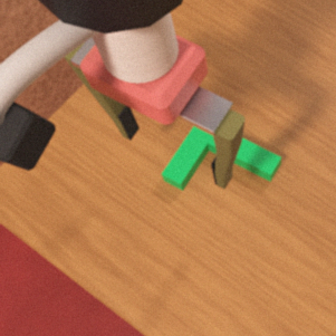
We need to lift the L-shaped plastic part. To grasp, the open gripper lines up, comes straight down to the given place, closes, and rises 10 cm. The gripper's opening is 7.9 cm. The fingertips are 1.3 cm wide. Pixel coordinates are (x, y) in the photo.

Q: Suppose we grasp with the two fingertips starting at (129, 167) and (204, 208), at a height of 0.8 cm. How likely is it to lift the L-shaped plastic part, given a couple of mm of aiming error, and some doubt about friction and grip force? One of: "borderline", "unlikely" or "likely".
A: borderline
